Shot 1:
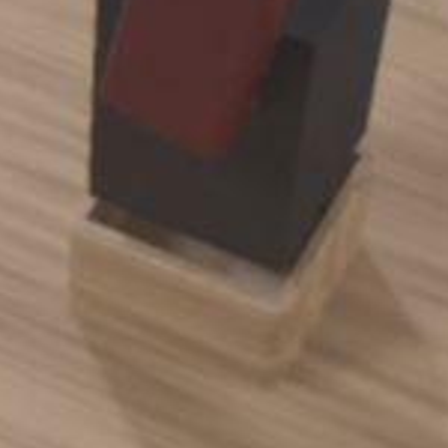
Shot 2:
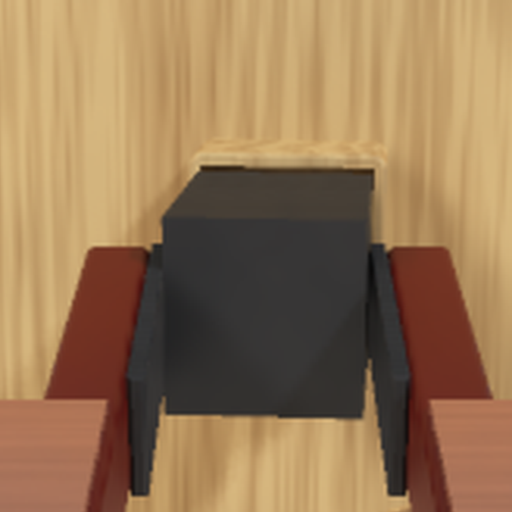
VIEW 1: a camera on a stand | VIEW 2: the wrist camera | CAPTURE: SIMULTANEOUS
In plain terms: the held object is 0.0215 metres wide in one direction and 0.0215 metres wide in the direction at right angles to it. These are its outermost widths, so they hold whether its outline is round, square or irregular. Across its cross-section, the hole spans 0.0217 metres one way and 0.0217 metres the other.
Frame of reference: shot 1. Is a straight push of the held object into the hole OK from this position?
Yes. It's lined up and straight, so slide it straight in.
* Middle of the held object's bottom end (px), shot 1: x=228, y=163
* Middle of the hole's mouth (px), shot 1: x=225, y=186
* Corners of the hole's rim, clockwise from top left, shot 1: x=176, y=81, x=362, y=154, x=276, y=298, x=84, y=218
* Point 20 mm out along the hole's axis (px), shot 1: x=241, y=49
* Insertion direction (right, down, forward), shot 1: [-0.02, 0.55, 0.84]
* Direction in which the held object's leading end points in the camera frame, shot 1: [-0.02, 0.54, 0.84]
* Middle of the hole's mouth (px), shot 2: x=286, y=252
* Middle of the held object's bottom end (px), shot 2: x=284, y=258
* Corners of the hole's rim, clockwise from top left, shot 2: x=200, y=165, x=374, y=168, x=370, y=337, x=200, y=333
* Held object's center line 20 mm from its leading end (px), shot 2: x=272, y=294
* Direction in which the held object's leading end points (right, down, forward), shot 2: [0.08, -0.23, 0.97]
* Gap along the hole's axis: 0.37 cm
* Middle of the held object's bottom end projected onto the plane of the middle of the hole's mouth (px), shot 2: x=286, y=253
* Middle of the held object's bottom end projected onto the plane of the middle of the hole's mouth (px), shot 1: x=225, y=187

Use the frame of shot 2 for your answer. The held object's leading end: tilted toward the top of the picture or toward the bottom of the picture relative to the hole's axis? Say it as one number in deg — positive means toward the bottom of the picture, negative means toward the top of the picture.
0

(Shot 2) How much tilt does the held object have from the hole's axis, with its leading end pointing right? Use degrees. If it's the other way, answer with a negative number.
0

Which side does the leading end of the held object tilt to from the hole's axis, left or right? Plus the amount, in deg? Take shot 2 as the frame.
0 degrees
